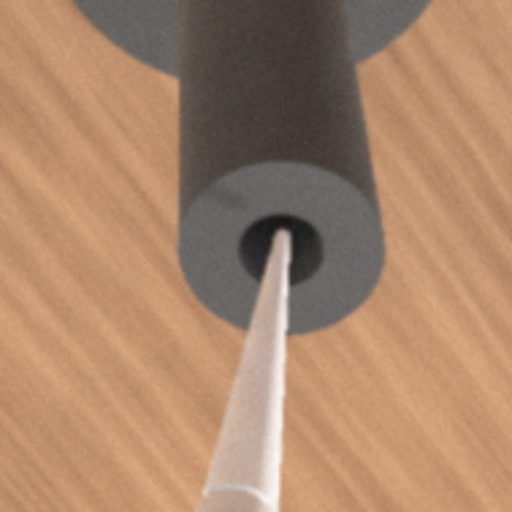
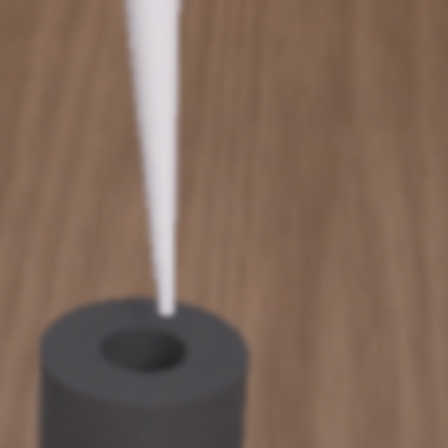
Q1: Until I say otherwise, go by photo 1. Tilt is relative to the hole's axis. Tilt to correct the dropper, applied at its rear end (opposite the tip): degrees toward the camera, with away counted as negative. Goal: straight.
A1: -3°
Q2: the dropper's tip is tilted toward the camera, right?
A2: no
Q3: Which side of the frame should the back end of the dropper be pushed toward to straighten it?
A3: Right
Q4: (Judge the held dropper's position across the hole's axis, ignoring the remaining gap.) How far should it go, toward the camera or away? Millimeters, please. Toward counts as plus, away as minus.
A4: -3.9 mm
